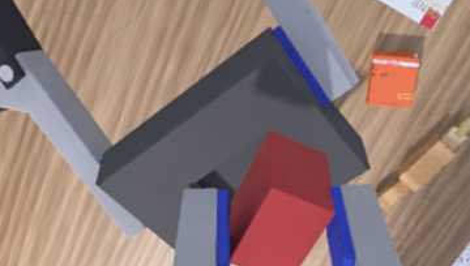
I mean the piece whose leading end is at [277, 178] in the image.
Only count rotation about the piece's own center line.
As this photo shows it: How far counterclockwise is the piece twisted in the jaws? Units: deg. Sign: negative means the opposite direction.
-26

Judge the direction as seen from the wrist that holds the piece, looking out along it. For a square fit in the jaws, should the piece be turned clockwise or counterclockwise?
Counterclockwise
